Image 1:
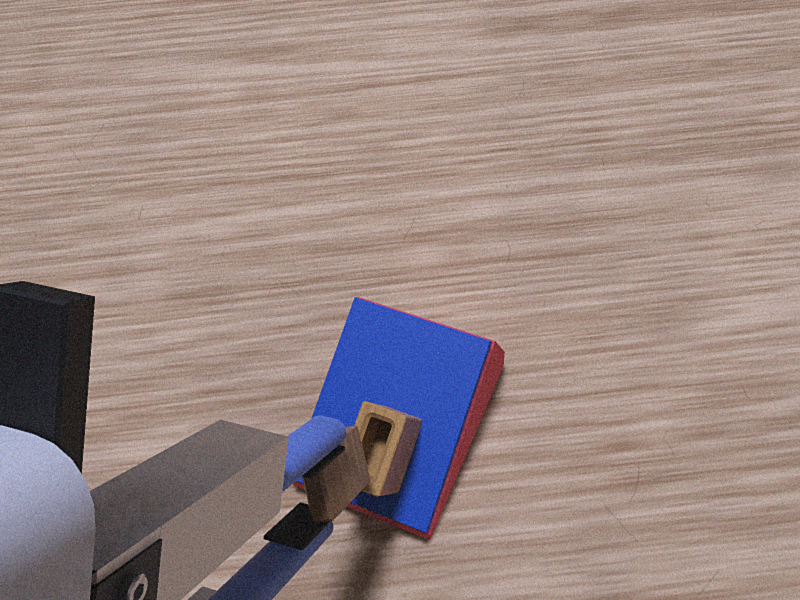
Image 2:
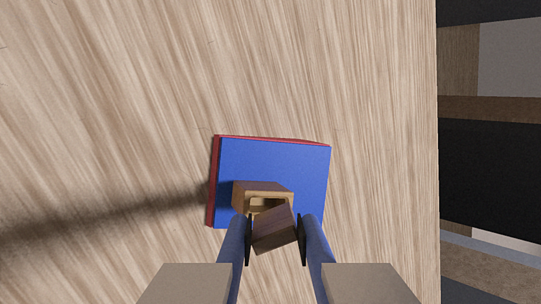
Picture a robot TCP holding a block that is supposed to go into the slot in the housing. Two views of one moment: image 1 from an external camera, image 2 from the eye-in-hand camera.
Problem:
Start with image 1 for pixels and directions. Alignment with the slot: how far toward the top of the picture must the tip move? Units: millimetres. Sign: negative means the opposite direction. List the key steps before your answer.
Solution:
Tip at (355, 453), slot at (370, 448)
Gap along the axis ≈ 14.1 mm
Pushed straight in, it lands at (367, 453)
Its miss has a component of 5.7 px toward the bottom of the picture
Scale that way ≈ 3.2 px/mm
Offset = 5.7 / 3.2 = 1.8 mm
So: 1.8
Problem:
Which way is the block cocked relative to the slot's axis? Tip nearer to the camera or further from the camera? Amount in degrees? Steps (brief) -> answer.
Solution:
Tip at (355, 453)
30 mm back along its center line: (317, 488)
If it were straight, that would be at (323, 453)
The difference has a component of 6.8 px further from the camera
At about 3.57 px/mm, that's 6.8 / 3.57 = 1.9 mm
Its tail end leans asin(1.9 / 30) = 4° that way, so its tip points nearer to the camera
So: 4 deg nearer
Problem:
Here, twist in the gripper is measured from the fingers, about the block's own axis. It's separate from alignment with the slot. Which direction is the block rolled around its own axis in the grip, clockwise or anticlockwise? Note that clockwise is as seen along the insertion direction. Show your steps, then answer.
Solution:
Across its tip, its midline runs from (349, 427) to (361, 480)
Square in the fingers, that would run from (359, 427) to (351, 479)
So it's rolled about 22° anticlockwise
So: Anticlockwise
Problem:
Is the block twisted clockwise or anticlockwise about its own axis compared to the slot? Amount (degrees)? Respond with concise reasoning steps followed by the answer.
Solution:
Across its tip, its midline runs from (349, 427) to (361, 480)
Matched to the slot, that would run from (362, 428) to (349, 478)
So it's rolled about 29° anticlockwise
So: 29 deg anticlockwise
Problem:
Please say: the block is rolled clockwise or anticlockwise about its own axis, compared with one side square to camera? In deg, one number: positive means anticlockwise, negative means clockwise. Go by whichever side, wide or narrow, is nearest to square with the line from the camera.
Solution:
-31
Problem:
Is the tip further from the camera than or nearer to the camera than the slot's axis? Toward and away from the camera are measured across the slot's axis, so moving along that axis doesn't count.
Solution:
Further
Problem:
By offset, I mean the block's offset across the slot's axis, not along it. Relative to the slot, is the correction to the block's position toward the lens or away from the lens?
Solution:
Toward the lens
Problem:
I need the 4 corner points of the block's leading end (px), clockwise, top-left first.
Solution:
(341, 428), (357, 426), (369, 479), (353, 481)
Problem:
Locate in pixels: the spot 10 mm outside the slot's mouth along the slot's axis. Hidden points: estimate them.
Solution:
(362, 448)
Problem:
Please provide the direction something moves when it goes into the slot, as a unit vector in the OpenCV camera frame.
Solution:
[0.23, 0.18, 0.96]
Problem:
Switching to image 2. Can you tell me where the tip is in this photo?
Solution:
(274, 213)
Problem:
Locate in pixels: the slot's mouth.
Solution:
(268, 206)
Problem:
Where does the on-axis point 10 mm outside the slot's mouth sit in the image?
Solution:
(275, 211)
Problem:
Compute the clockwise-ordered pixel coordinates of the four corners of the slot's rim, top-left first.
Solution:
(251, 198), (286, 199), (285, 213), (249, 213)
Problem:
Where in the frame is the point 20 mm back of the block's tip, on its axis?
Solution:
(274, 229)
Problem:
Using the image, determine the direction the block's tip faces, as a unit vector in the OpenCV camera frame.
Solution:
[0.00, -0.13, 0.99]
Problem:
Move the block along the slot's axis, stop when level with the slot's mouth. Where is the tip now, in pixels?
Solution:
(264, 205)
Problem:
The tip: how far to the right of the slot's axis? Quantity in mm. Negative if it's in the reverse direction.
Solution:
-1.9
